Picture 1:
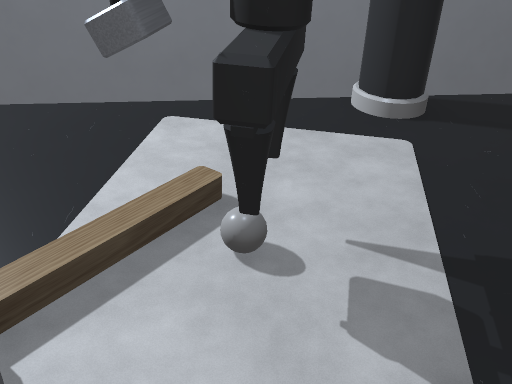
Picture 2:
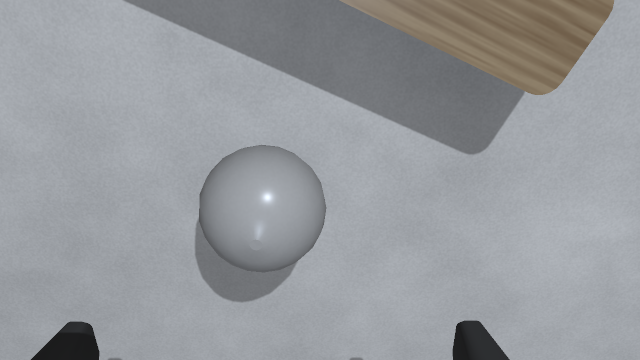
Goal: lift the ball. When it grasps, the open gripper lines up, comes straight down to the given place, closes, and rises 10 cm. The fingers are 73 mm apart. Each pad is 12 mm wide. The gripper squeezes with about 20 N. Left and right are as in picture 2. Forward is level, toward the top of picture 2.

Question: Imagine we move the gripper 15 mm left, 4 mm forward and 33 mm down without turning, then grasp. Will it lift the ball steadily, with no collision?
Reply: Yes.

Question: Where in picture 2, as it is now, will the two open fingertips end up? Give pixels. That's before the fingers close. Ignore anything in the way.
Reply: [80, 232] and [367, 230]

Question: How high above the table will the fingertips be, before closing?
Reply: 19 mm

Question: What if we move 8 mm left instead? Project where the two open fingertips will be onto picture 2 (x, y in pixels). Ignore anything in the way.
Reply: [58, 339] and [416, 338]

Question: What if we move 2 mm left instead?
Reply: [86, 339] and [444, 338]
